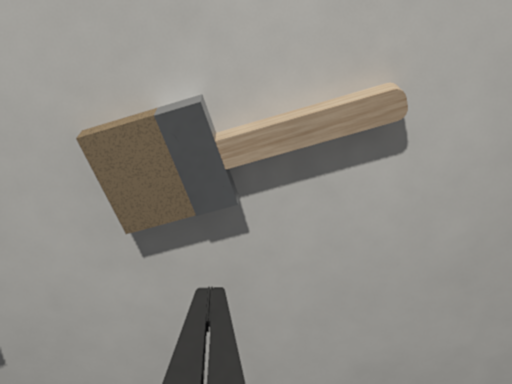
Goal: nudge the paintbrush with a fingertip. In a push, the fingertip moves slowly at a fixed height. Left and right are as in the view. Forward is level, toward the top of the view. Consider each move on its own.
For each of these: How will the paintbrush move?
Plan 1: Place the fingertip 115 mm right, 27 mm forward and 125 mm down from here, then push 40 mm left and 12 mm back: It slides along with almost no turn.
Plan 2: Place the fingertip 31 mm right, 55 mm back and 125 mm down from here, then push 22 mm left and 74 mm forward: It slides, and turns counterclockwise by about 25° (seen from above).
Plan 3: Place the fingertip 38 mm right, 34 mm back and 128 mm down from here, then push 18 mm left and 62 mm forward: It slides, and turns counterclockwise by about 30° (seen from above).
